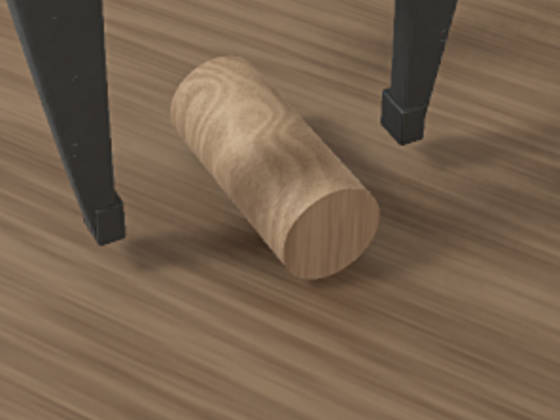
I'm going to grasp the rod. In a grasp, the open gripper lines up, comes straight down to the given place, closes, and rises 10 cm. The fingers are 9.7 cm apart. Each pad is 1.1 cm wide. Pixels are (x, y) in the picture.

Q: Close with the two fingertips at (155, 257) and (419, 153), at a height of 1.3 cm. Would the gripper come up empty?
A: No.
